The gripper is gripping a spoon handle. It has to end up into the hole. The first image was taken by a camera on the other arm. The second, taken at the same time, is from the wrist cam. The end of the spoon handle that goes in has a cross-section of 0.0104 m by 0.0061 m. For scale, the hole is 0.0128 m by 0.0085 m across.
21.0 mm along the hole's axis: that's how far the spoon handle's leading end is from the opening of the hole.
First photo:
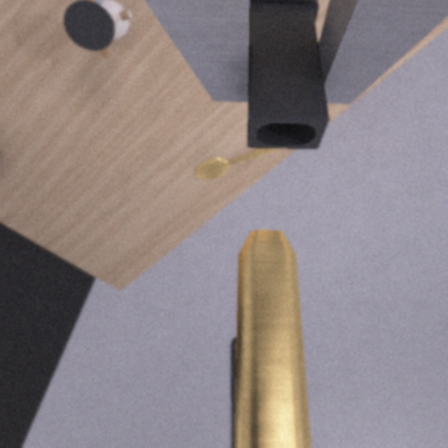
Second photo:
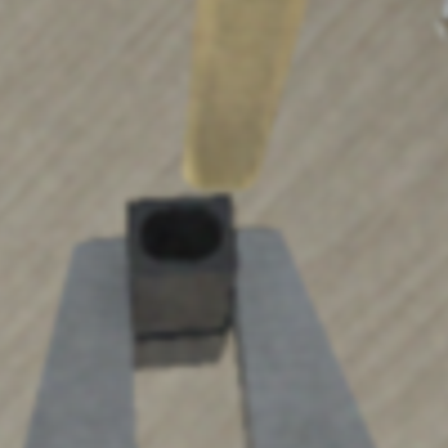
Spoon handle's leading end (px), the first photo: (266, 233)
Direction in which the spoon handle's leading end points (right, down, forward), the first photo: [-0.02, -0.83, 0.55]
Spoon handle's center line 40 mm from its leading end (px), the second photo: (240, 59)

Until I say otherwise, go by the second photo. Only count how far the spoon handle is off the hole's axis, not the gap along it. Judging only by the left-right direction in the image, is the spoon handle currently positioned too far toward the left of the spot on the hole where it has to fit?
No

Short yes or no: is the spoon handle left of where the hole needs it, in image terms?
No
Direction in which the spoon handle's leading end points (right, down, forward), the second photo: [-0.06, 0.44, 0.90]
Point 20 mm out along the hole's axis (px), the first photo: (291, 226)
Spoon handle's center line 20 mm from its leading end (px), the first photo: (270, 363)

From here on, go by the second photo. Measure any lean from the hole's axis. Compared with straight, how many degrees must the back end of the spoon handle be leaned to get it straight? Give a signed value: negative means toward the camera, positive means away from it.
+2°

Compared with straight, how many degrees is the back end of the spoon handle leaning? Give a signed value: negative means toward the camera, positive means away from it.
-2°

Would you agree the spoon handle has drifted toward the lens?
No
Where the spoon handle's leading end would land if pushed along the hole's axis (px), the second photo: (211, 225)
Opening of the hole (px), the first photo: (286, 135)
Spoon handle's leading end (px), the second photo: (219, 177)
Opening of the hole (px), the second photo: (181, 234)
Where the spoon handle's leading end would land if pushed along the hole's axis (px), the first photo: (264, 137)
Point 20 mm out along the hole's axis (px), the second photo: (186, 189)
